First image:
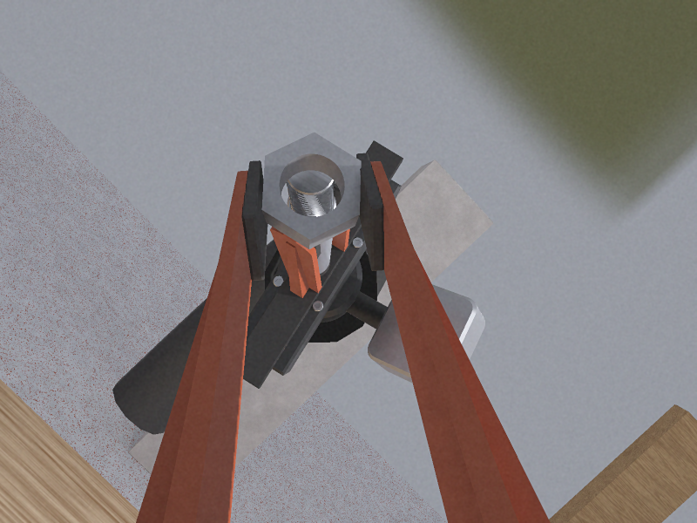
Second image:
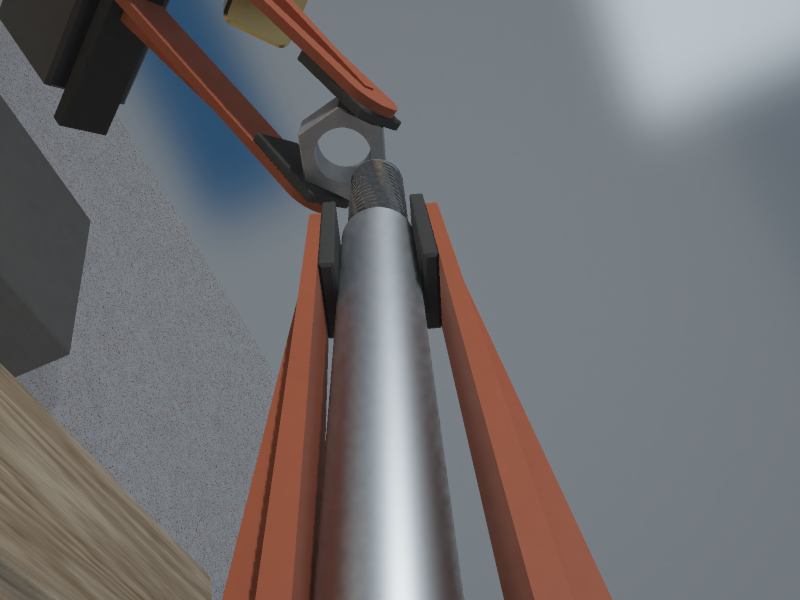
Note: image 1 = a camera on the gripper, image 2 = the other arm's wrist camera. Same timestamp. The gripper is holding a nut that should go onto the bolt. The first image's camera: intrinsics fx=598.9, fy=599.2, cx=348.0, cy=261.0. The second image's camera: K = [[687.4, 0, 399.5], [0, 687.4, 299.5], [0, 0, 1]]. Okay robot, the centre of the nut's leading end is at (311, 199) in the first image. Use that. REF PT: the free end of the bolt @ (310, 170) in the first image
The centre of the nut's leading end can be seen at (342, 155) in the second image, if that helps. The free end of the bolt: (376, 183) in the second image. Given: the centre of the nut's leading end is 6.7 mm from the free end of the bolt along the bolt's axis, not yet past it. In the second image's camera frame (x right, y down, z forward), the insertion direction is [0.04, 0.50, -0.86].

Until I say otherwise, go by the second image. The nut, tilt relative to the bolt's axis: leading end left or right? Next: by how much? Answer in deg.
1° left
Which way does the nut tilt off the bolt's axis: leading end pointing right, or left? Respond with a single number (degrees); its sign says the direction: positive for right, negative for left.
-1
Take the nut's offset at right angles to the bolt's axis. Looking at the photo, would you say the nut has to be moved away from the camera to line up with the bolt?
Yes
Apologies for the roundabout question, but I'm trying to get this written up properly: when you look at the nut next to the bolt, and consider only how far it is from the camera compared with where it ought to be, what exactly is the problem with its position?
It's too close to the camera
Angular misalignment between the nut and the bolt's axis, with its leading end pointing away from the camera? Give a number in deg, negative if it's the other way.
2
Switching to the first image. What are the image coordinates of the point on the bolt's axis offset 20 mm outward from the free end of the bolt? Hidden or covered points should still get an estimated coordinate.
(309, 137)
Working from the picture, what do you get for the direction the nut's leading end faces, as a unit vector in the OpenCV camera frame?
[-0.08, 0.17, 0.98]
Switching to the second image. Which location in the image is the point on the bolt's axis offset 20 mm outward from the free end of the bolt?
(375, 154)
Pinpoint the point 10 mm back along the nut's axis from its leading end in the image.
(344, 141)
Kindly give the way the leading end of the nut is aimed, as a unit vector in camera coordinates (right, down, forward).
[0.02, 0.53, -0.85]
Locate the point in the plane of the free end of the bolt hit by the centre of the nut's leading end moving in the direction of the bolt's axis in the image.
(341, 165)
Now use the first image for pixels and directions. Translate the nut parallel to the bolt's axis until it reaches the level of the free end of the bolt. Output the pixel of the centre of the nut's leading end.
(311, 207)
